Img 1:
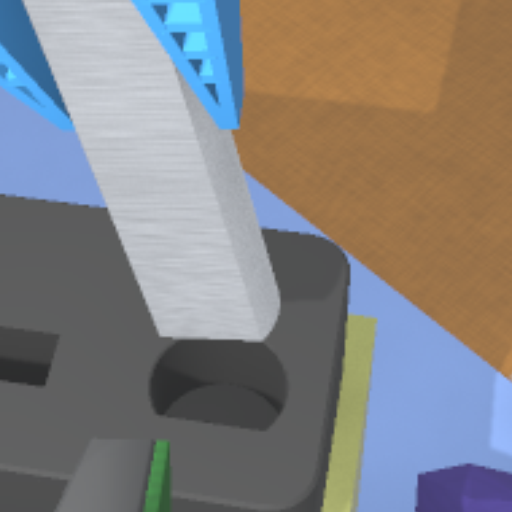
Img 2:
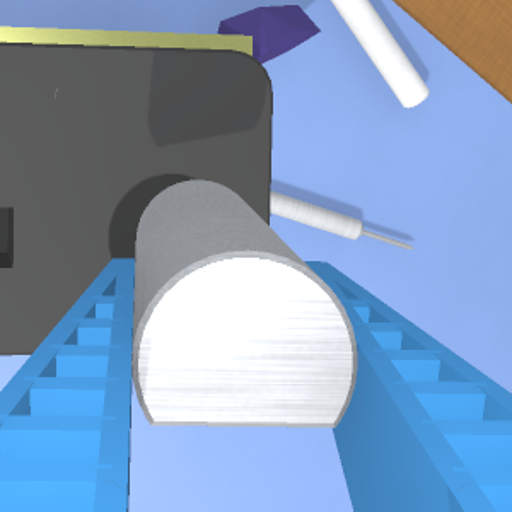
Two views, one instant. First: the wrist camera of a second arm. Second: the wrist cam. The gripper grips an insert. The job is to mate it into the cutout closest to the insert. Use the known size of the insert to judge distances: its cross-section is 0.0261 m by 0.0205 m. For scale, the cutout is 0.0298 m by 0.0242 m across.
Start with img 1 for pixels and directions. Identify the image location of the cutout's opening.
[218, 384]
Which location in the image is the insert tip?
[218, 310]
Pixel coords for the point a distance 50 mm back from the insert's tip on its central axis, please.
[162, 152]
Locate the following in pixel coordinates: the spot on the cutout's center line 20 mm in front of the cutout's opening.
[216, 333]
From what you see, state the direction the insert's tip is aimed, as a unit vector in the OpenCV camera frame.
[0.22, 0.64, 0.74]
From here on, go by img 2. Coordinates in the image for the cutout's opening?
[172, 236]
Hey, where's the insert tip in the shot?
[197, 240]
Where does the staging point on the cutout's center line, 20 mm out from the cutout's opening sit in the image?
[191, 248]
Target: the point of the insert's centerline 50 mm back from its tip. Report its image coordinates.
[214, 284]
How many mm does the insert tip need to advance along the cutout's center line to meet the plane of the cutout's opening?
24.9 mm
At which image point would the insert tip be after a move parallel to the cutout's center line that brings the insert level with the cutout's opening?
[172, 226]
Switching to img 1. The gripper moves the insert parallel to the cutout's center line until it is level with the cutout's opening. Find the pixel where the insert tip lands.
[220, 375]
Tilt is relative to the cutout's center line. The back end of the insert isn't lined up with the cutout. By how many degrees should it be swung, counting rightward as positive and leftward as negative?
+10.3°
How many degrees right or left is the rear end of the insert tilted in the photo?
10.3° left.
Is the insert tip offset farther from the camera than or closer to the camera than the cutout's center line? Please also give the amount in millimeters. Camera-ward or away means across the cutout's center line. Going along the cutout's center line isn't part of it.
farther, 2.3 mm
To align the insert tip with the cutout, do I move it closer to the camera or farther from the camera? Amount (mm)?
closer, 2.3 mm
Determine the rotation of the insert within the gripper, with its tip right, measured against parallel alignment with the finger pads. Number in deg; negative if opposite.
0.0
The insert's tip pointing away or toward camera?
toward
